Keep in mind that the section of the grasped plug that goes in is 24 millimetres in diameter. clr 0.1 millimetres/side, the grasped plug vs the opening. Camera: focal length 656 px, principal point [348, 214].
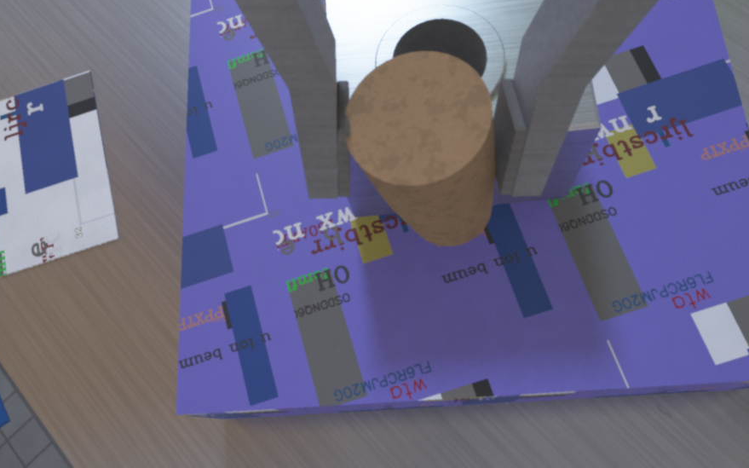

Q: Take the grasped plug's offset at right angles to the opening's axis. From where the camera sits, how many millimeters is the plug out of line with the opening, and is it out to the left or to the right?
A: 2.5 mm, to the right
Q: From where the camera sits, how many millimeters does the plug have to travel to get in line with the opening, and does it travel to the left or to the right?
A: 2.5 mm, to the left
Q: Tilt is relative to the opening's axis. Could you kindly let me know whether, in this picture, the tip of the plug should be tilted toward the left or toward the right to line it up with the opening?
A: The tip should be tilted toward the left.
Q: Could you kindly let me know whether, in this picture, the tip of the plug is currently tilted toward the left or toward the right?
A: The tip is tilted toward the right.
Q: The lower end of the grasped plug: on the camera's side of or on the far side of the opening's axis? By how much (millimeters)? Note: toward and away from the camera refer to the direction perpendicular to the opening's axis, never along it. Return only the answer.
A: camera's side, 41.2 mm
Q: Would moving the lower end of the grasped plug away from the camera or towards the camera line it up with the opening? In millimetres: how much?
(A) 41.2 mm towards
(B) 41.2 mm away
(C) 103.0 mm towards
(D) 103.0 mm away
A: B
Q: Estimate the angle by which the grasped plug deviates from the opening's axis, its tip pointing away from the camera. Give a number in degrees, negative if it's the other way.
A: -1
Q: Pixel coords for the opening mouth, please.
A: [439, 58]
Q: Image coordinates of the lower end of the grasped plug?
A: [449, 206]
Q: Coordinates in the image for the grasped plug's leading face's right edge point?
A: [491, 204]
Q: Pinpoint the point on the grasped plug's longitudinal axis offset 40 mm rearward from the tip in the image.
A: [421, 130]
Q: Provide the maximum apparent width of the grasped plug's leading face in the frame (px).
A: 84 px
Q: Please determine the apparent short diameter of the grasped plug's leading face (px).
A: 77 px
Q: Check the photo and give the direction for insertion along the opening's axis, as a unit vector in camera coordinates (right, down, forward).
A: [0.14, 0.32, 0.94]
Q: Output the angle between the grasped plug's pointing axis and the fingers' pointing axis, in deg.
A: 27°
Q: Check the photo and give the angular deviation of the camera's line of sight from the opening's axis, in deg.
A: 32°
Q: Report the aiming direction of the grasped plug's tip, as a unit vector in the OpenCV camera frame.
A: [0.27, 0.33, 0.91]
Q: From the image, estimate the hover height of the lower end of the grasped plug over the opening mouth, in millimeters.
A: 2.5 mm
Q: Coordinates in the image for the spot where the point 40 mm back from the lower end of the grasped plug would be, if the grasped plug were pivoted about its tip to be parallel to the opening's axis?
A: [451, 130]
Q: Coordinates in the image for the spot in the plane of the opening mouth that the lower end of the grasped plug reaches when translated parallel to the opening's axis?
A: [449, 209]
